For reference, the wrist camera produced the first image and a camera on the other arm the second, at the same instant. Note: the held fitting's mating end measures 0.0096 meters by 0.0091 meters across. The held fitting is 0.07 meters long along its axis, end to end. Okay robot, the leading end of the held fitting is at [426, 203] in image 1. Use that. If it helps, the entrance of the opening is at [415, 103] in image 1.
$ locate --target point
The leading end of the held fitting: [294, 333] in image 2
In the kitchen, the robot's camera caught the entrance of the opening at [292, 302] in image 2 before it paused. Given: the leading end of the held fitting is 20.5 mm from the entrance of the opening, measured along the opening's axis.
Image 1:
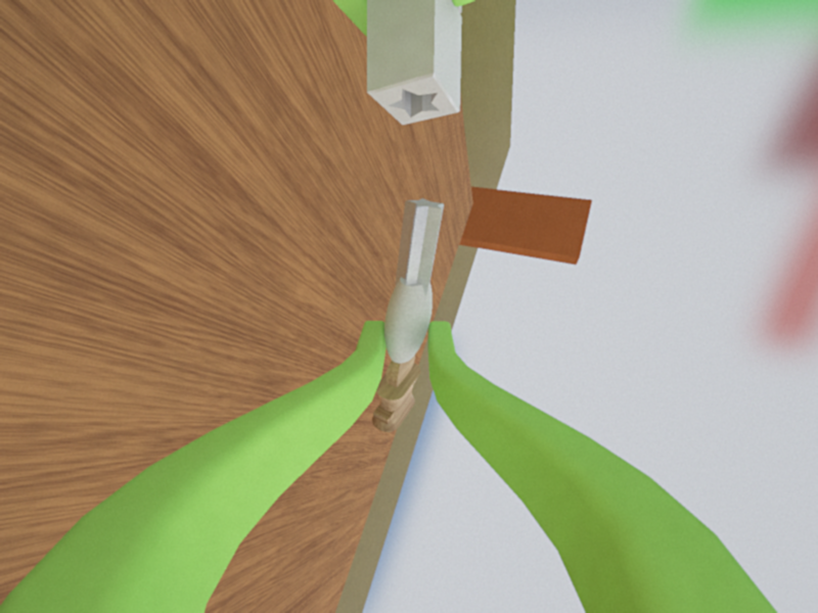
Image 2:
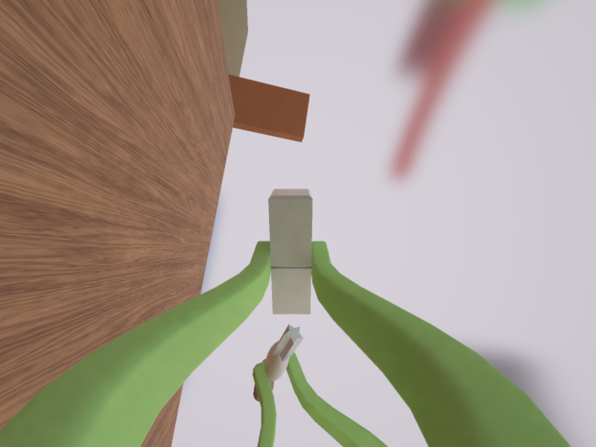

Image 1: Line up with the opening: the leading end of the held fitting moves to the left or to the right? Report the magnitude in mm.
2.7 mm left
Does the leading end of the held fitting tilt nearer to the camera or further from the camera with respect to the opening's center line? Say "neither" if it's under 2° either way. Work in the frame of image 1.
Nearer
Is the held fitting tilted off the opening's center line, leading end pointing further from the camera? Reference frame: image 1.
No
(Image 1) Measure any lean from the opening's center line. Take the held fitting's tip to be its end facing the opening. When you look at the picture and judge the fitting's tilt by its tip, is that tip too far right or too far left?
The tip is too far right.
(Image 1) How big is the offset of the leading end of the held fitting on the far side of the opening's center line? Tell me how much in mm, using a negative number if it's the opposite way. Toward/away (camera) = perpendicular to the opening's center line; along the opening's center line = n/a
4.0
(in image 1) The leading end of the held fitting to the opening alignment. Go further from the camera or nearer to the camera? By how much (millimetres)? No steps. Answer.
4.0 mm nearer
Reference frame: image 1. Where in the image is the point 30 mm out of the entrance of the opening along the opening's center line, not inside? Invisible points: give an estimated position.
[414, 241]
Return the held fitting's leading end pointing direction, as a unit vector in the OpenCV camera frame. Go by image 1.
[0.13, -0.85, -0.51]
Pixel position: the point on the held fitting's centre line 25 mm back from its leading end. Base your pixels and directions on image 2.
[280, 354]
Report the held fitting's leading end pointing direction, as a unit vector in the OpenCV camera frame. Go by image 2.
[0.31, -0.74, -0.60]
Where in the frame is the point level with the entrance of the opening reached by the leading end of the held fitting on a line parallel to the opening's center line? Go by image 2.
[294, 296]
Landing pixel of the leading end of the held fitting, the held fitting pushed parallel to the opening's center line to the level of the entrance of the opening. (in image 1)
[427, 112]
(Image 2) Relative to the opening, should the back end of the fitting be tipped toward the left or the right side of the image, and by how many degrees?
Toward the right side, 17 degrees
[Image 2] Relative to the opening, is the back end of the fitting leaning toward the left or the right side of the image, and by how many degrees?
Toward the left side, 17 degrees
